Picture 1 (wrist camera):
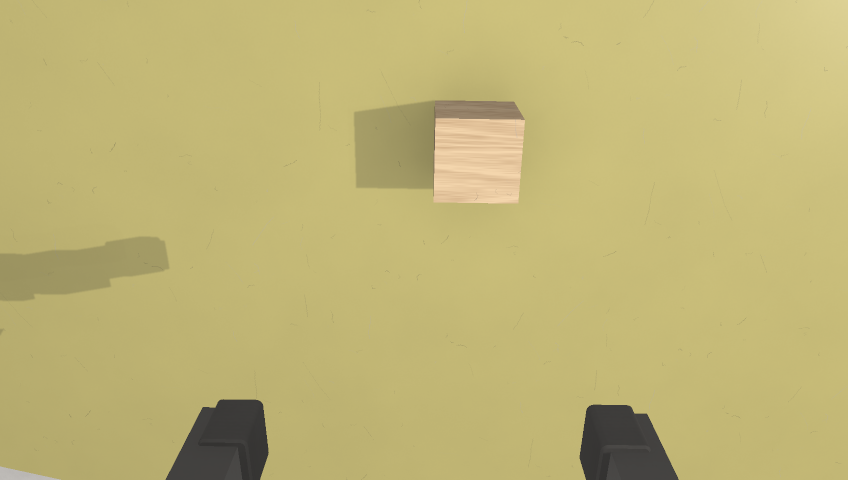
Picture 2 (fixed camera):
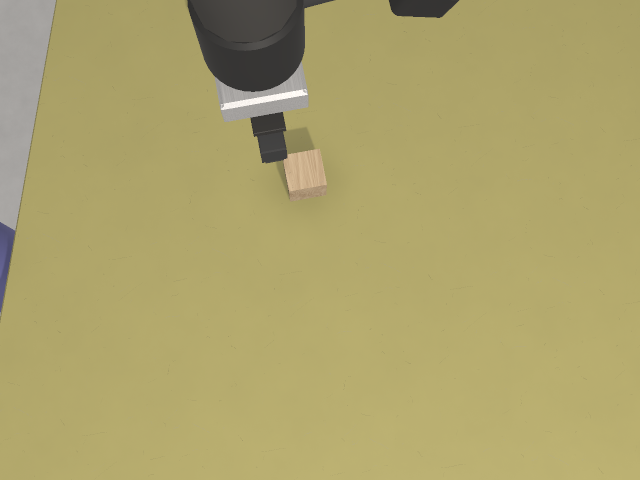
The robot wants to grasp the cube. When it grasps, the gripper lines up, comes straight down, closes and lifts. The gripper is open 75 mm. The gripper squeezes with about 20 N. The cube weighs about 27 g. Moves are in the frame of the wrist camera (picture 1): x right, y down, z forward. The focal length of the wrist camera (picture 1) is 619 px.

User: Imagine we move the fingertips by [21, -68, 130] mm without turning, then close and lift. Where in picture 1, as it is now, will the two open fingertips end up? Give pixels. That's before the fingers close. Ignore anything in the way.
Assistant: [386, 188] and [554, 190]

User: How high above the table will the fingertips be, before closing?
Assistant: 18 mm

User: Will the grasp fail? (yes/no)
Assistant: no
